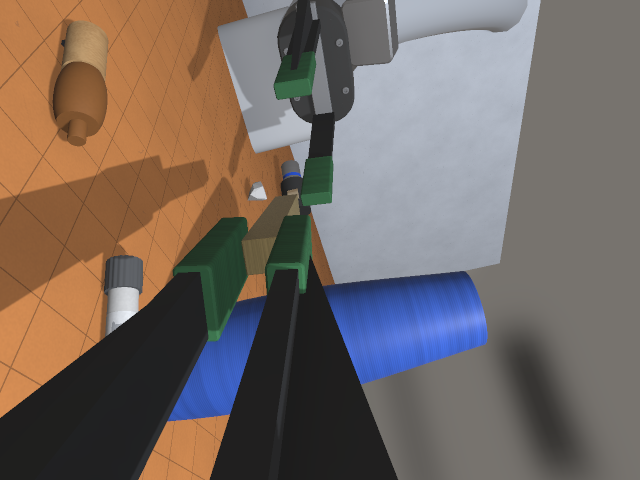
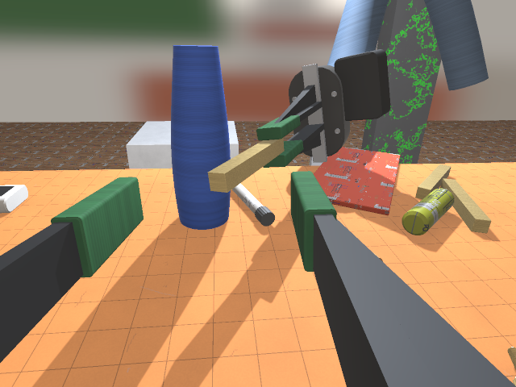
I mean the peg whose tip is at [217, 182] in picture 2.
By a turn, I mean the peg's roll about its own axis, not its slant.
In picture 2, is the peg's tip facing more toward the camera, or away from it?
Toward
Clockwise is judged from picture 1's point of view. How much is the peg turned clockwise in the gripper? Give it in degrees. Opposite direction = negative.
-5
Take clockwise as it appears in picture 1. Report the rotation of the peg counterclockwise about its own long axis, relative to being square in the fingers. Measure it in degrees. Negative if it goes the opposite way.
5
